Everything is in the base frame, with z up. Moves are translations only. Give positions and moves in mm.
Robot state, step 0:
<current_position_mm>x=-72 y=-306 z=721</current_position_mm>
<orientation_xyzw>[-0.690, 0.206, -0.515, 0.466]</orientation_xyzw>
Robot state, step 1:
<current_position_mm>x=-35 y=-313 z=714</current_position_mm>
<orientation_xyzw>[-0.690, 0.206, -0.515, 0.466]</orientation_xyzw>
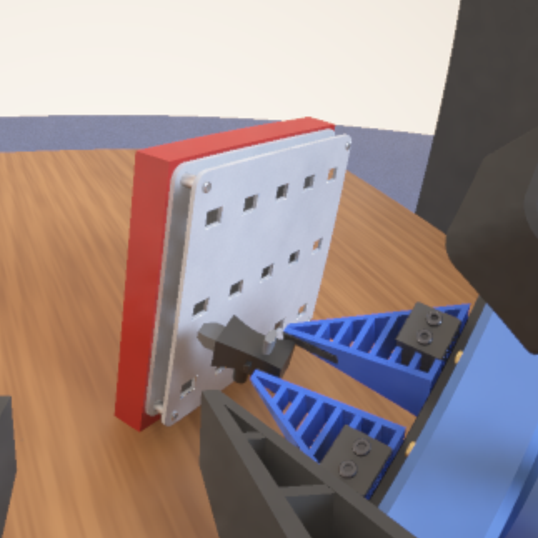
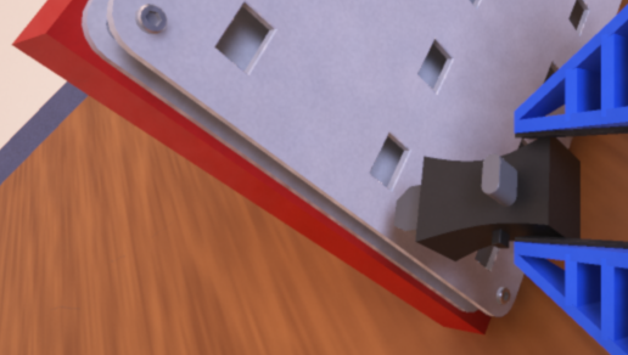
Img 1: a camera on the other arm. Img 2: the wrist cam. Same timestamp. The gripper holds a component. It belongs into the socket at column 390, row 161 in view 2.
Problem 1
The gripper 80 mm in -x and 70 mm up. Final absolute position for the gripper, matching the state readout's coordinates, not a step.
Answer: x=-115 y=-313 z=784
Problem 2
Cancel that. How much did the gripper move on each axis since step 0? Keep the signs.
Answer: x=37 y=-7 z=-7
